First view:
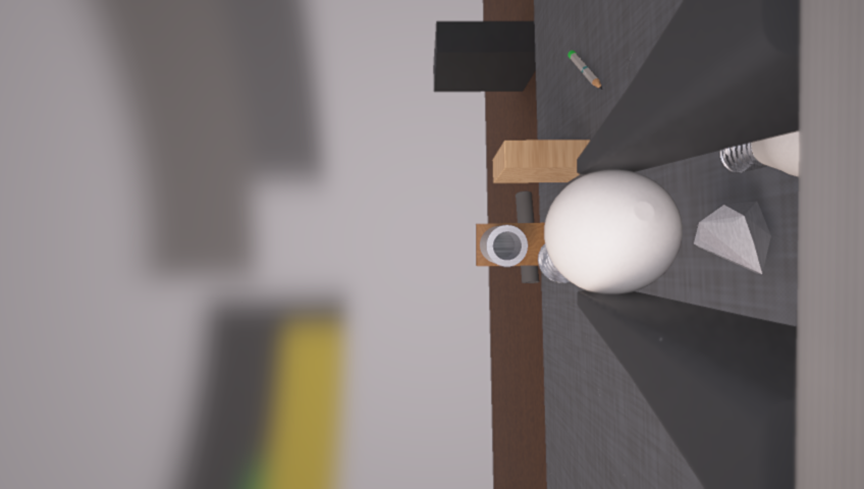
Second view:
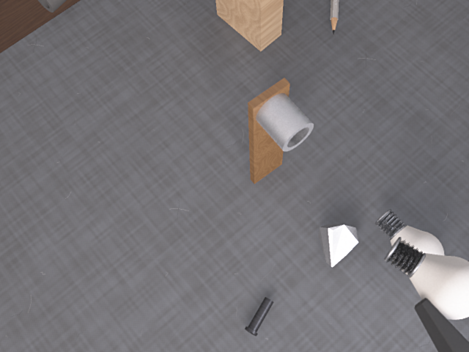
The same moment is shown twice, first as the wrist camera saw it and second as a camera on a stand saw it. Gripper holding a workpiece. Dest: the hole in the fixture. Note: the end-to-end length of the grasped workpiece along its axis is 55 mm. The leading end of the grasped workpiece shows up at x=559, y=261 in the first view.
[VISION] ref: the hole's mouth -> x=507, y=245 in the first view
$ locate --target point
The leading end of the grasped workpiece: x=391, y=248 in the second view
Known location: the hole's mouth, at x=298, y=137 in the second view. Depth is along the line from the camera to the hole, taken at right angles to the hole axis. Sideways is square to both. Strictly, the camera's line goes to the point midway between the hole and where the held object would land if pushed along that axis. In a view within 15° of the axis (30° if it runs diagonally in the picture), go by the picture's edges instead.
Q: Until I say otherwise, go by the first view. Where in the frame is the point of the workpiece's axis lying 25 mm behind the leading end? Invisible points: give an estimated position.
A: x=588, y=243
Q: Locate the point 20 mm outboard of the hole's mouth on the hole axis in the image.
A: x=515, y=246
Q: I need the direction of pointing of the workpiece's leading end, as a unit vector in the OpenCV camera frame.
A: [-0.04, 0.26, 0.97]
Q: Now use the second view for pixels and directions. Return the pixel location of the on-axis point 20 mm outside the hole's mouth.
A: x=319, y=160
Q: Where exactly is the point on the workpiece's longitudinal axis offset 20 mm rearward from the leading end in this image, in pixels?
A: x=422, y=268
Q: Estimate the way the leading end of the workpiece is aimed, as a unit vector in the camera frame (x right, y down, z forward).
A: [-0.80, -0.54, 0.24]
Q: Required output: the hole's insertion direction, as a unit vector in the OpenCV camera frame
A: [-0.60, -0.73, 0.33]
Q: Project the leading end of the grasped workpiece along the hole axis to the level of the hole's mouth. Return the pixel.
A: x=294, y=140
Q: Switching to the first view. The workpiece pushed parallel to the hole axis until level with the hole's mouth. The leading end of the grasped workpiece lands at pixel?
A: x=506, y=251
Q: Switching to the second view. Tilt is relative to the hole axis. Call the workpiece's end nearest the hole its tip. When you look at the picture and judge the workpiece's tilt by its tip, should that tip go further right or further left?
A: The tip should go further right.
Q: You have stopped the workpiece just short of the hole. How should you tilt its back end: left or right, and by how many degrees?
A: Left, 15°
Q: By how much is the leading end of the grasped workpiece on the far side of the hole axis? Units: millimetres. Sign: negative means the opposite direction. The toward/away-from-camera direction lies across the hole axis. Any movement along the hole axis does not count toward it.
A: -1
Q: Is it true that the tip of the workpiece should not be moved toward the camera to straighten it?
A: Yes
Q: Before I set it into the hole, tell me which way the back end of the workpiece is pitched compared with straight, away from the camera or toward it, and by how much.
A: Away from the camera by 7°
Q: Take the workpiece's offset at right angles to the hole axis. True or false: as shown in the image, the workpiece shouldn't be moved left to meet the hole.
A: True
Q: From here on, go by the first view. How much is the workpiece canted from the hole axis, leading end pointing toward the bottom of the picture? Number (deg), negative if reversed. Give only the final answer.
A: +16
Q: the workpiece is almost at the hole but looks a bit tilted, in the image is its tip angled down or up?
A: its tip is angled down.
